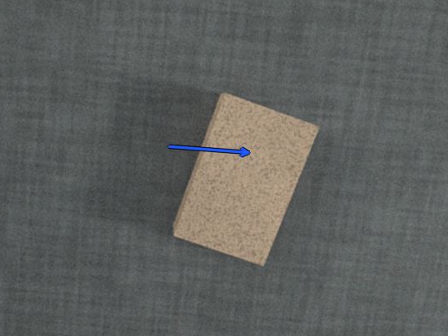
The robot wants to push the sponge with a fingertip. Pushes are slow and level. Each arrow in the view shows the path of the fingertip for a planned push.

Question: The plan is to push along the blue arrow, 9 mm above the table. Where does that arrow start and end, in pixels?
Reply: From (169, 146) to (248, 152)

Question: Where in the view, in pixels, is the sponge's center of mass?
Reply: (241, 178)

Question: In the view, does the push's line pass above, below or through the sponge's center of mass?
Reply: Above it

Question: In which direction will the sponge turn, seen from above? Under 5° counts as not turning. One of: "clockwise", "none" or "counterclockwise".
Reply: clockwise
